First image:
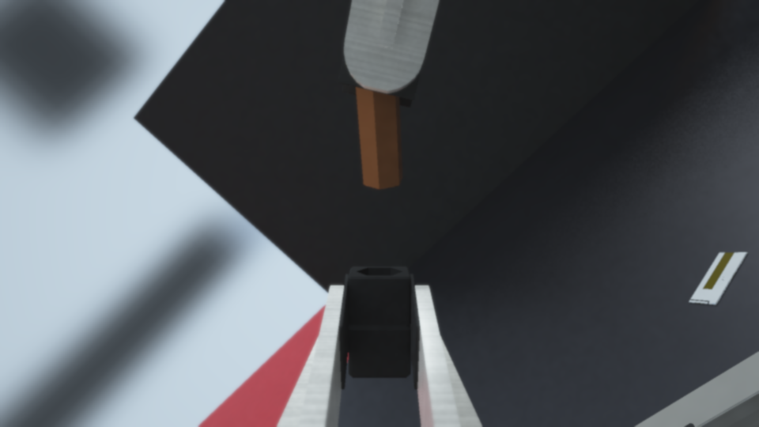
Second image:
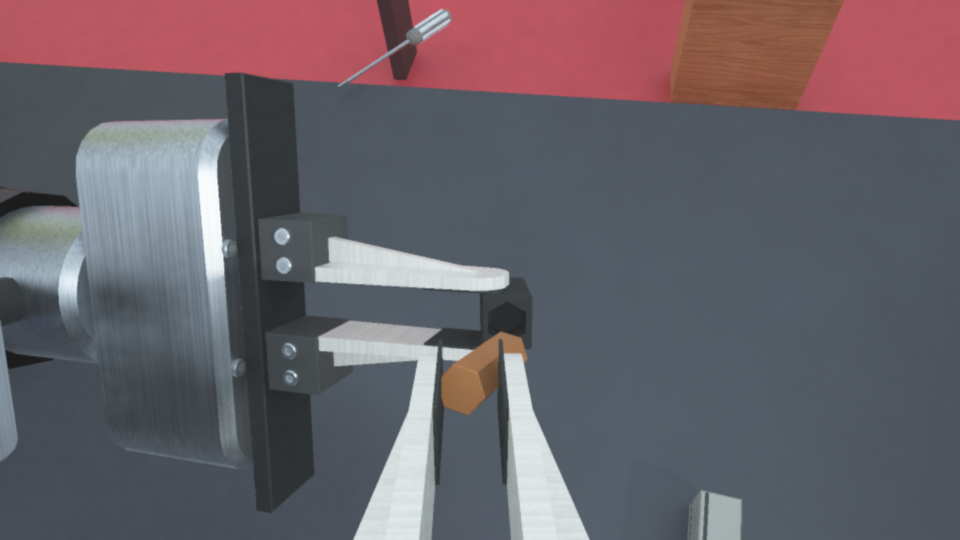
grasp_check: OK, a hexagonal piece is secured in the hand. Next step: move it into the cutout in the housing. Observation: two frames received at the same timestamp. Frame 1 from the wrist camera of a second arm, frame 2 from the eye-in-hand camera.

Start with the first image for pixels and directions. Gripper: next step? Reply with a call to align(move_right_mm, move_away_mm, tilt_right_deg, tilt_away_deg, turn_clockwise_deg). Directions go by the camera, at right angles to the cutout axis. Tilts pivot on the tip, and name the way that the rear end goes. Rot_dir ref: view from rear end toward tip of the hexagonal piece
align(-0.9, 1.2, 3, 21, 18)
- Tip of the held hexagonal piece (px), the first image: (383,181)
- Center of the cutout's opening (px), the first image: (379,271)
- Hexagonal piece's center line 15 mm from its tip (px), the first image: (379,118)
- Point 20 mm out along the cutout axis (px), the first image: (379,187)
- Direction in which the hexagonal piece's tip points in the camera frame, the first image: [0.06, 0.90, 0.43]
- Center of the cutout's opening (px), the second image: (507,322)
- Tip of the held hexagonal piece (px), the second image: (507,352)
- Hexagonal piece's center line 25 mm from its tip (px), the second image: (466,385)
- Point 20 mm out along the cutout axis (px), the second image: (512,346)
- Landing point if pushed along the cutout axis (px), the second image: (502,326)
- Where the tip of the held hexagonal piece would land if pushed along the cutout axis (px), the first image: (383,272)

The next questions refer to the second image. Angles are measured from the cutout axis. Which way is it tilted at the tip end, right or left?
right

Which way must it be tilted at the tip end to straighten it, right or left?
left

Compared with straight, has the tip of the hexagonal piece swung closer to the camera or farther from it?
farther

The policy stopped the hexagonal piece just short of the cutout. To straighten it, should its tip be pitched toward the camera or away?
Its tip should be pitched toward the camera.
